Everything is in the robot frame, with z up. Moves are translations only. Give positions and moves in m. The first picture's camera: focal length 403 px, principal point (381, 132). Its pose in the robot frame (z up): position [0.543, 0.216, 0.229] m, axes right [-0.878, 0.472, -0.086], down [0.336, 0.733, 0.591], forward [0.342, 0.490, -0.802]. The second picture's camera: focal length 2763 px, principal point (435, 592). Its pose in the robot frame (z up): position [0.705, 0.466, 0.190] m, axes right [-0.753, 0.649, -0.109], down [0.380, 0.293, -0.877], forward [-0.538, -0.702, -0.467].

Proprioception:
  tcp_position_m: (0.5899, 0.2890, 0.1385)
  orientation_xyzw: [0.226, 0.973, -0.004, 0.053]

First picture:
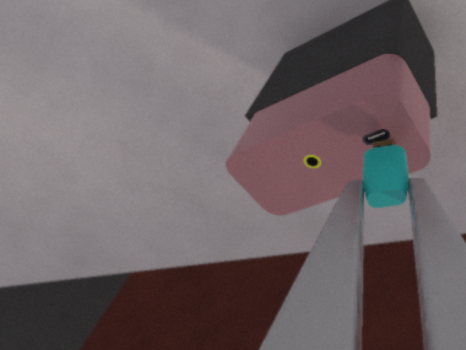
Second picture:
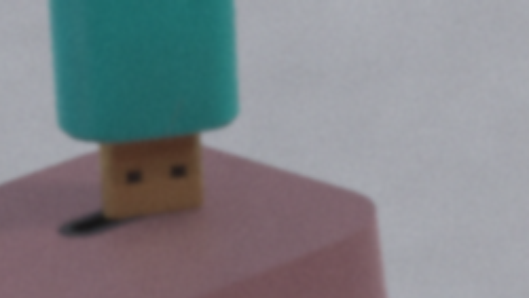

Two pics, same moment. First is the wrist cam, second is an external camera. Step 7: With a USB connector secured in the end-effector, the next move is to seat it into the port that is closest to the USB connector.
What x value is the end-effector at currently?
0.5899 m

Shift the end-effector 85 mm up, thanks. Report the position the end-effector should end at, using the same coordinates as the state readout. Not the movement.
(0.5899, 0.2890, 0.2235)

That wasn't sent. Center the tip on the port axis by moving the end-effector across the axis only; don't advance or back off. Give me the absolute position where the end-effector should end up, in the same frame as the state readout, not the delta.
(0.5916, 0.2859, 0.1385)
